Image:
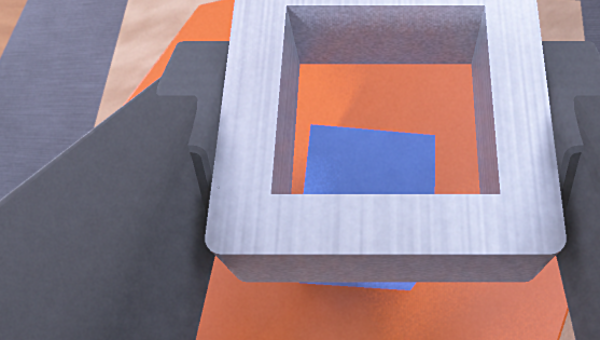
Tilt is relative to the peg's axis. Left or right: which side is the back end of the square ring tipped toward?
Left
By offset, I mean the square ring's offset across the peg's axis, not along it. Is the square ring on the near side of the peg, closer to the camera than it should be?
Yes
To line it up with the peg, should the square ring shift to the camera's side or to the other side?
the other side
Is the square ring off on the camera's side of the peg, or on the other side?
the camera's side
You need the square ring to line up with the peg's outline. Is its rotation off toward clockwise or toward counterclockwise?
It's off toward counterclockwise.
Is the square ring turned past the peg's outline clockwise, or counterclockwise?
counterclockwise
